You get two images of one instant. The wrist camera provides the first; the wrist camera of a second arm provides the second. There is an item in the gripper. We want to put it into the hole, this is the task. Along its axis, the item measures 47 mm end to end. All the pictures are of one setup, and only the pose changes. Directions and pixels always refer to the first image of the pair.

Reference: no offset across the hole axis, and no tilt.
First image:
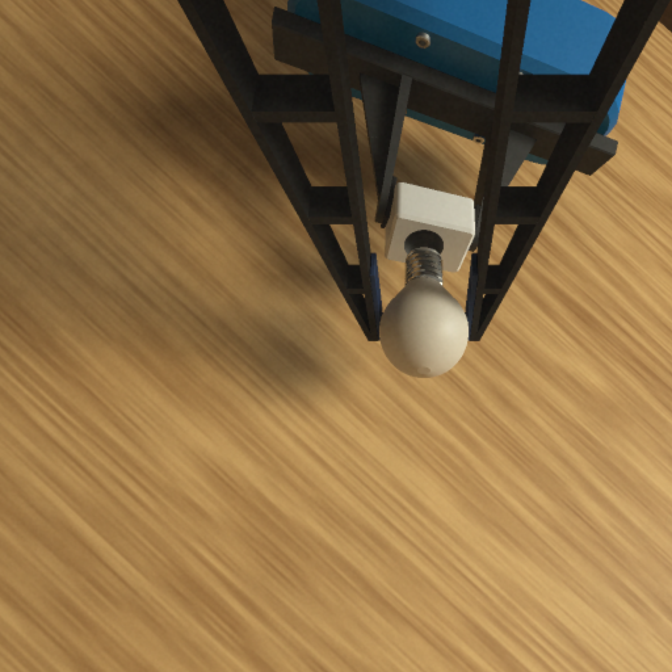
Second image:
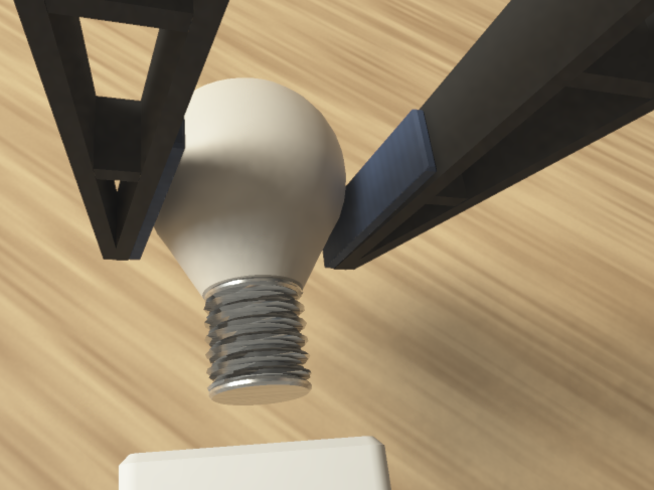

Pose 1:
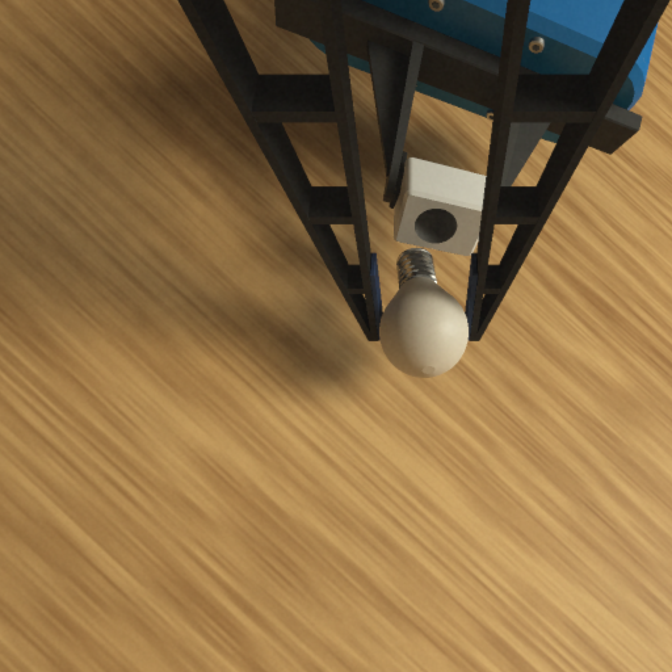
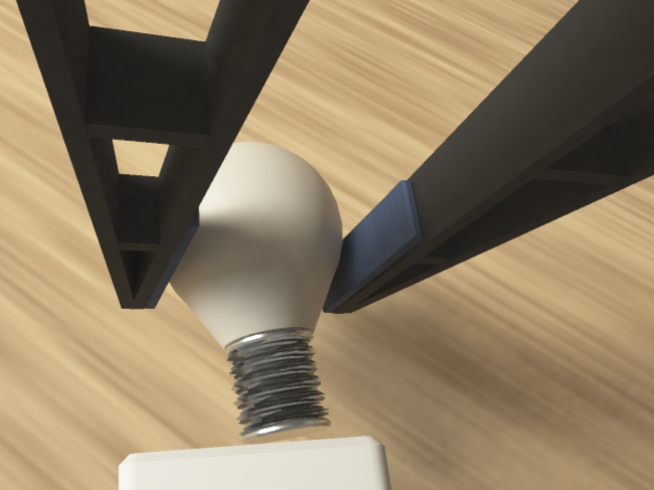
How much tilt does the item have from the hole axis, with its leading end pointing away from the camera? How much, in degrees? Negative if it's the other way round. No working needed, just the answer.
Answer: 0
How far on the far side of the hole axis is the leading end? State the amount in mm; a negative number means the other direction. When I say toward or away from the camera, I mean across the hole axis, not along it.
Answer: 11.9
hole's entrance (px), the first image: (435, 226)

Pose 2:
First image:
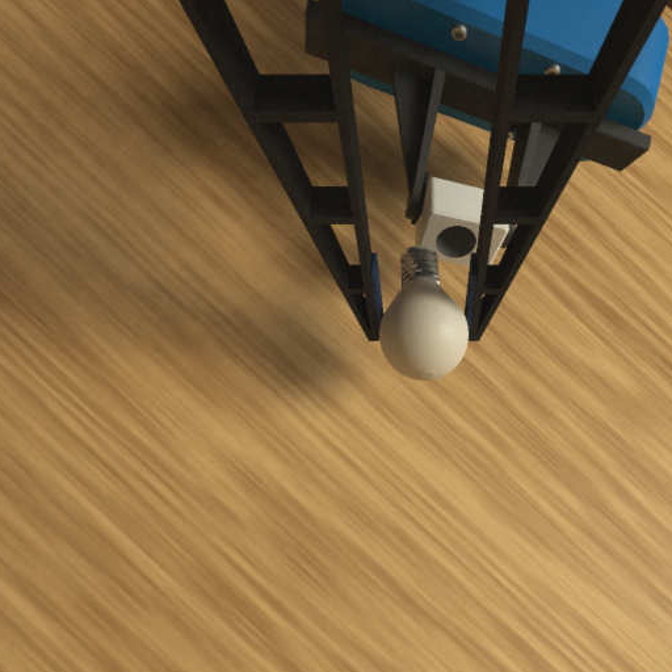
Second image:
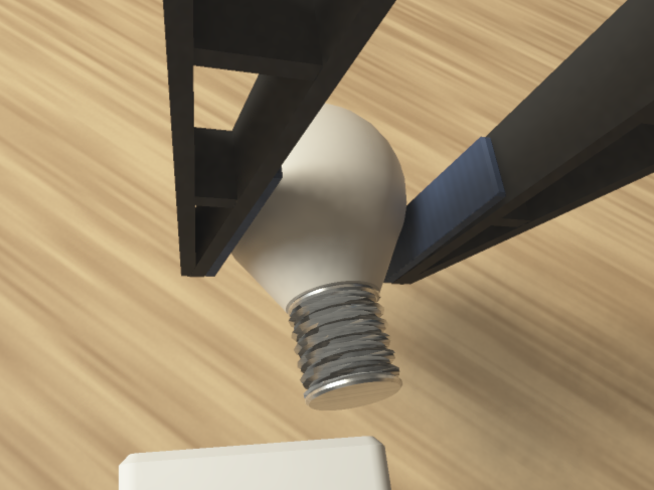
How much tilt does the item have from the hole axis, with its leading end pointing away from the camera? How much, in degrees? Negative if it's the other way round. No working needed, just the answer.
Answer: -5
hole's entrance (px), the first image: (456, 242)

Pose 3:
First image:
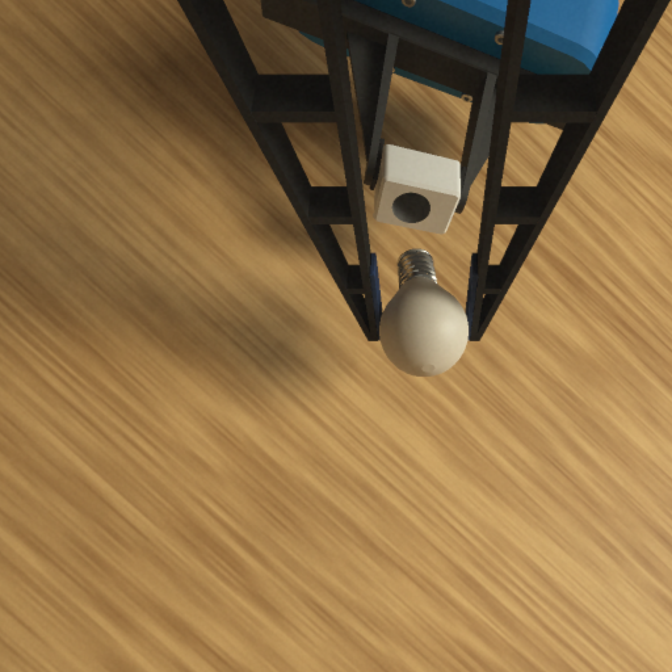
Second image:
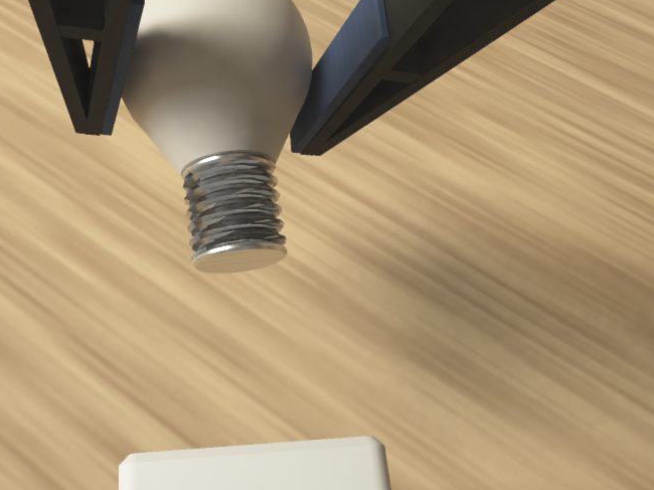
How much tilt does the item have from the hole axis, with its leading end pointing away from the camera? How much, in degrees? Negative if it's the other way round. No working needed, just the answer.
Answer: 7
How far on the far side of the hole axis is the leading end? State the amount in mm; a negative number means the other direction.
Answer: -0.6
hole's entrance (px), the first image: (411, 208)

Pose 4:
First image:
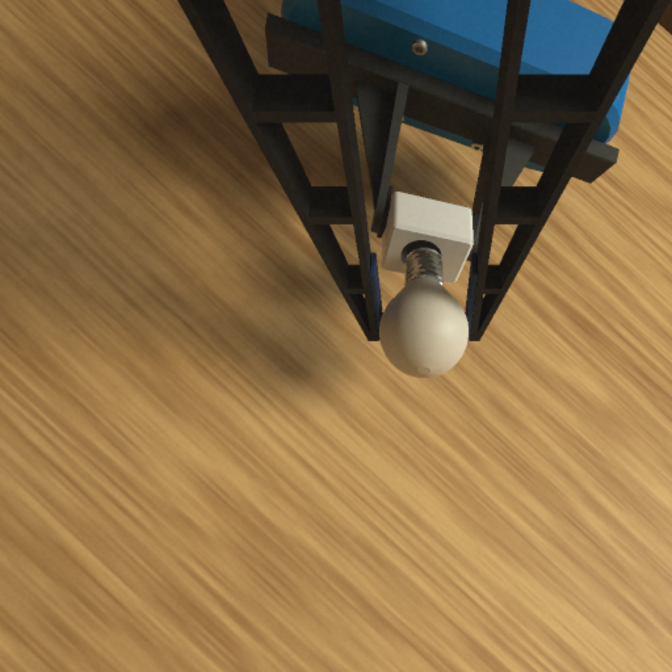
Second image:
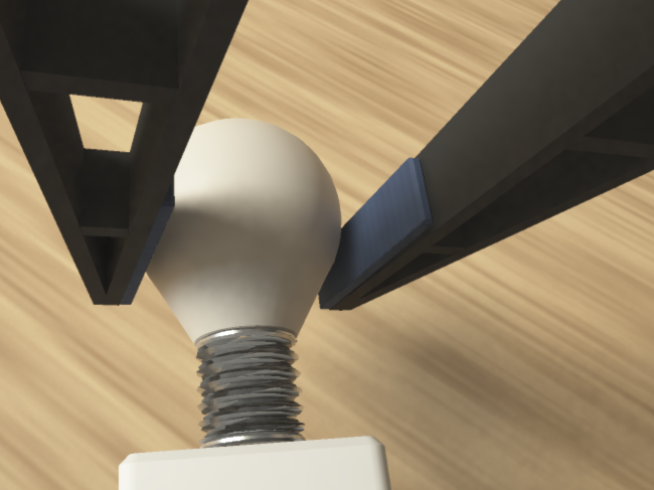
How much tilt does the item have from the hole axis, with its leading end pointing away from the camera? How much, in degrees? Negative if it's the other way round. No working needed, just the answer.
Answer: 0
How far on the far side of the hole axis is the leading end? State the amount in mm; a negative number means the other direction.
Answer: 1.4
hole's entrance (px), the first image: (421, 256)
